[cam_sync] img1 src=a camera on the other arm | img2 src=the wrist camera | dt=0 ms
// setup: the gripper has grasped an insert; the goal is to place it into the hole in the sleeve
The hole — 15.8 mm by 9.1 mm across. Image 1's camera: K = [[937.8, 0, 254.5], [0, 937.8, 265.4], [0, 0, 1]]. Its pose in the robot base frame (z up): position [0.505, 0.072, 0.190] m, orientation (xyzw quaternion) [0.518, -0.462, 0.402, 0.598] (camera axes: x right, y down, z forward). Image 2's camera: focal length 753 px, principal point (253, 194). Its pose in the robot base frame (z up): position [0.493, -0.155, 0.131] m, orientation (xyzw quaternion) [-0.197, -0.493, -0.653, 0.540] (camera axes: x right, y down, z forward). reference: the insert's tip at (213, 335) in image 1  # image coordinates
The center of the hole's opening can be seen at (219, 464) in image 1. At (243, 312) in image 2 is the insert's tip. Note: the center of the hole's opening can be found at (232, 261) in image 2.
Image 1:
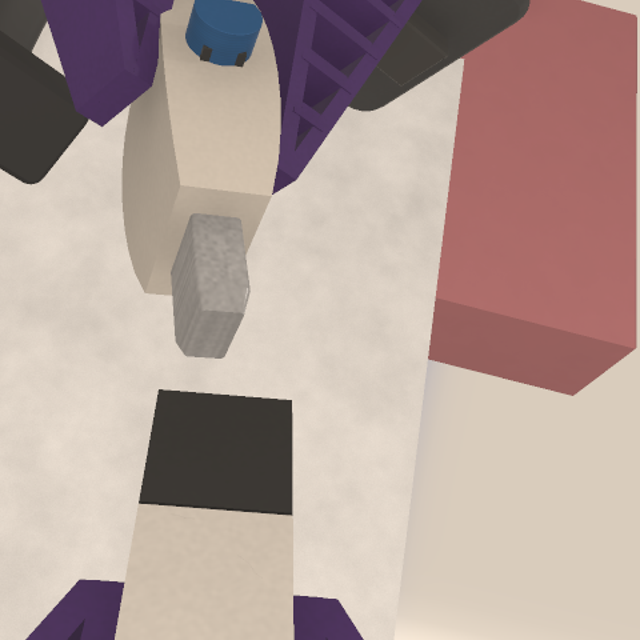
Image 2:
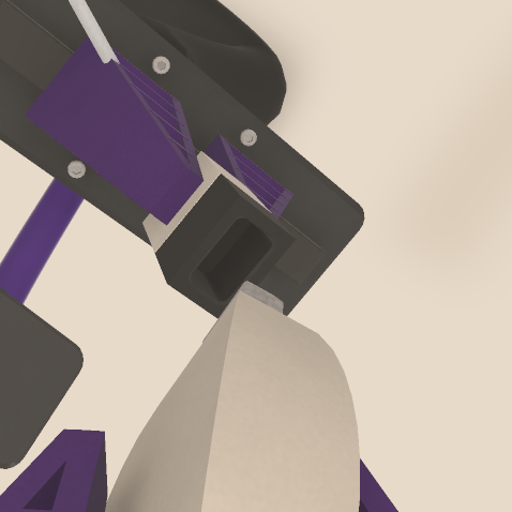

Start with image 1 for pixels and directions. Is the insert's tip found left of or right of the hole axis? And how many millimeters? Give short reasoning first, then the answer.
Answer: Tip at (213, 335), hole at (219, 464)
Gap along the axis ≈ 21.0 mm
Pushed straight in, it lands at (201, 447)
Its miss has a component of 19.9 px left
Scale that way ≈ 8.77 px/mm
Offset = 19.9 / 8.77 = 2.3 mm
Answer: 2.3 mm left

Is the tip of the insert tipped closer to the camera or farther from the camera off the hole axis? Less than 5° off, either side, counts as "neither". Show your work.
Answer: Tip at (213, 335)
50 mm back along its center line: (189, 83)
If it were straight, that would be at (232, 163)
The difference has a component of 83.7 px closer to the camera
At about 5.38 px/mm, that's 83.7 / 5.38 = 15.6 mm
Its tail end leans asin(15.6 / 50) = 18° that way, so its tip points farther from the camera
Answer: farther

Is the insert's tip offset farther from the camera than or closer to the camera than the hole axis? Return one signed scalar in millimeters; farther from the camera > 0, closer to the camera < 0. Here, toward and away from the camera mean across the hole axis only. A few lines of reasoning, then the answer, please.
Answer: Image 1: tip at (213, 335), hole at (219, 464)
Image 2: tip at (243, 312), hole at (232, 261)
Let g be the gap along the axis, d the offset away from image 1's camera, and s the offset to the right in image 1
s ≈ -2.3 mm
In image 1 it looks 16.6 mm out along the axis: 0.71 g - 0.7 d - 0.01 s = 16.6
In image 2 it looks -3.0 mm across the axis (right is positive): 0.94 d + 0.33 s = -3.0
Solving: g = 21.0 mm, d = -2.4 mm
Answer: -2.4

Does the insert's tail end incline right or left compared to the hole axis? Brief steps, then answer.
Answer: Tip at (213, 335)
50 mm back along its center line: (189, 83)
If it were straight, that would be at (232, 163)
The difference has a component of 48.3 px left
At about 5.87 px/mm, that's 48.3 / 5.87 = 8.2 mm
Its tail end leans asin(8.2 / 50) = 9° that way, so its tip points right
Answer: left

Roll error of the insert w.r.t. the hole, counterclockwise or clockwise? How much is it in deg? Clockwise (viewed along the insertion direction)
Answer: 11° counterclockwise

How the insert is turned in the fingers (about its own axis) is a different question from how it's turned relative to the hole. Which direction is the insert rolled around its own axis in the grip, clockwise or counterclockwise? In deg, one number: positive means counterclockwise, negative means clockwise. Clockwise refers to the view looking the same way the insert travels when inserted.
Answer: -26

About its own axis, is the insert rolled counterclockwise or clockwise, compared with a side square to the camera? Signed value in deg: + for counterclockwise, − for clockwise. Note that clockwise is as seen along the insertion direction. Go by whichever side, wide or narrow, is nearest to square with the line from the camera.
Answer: 17
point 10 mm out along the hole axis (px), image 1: (224, 406)
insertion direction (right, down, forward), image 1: [-0.03, 0.55, -0.84]
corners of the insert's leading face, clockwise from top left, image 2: (246, 279), (276, 296), (241, 344), (211, 328)
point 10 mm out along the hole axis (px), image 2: (246, 282)
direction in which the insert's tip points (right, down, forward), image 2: [0.07, -0.41, 0.91]
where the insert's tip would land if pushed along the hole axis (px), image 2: (215, 264)
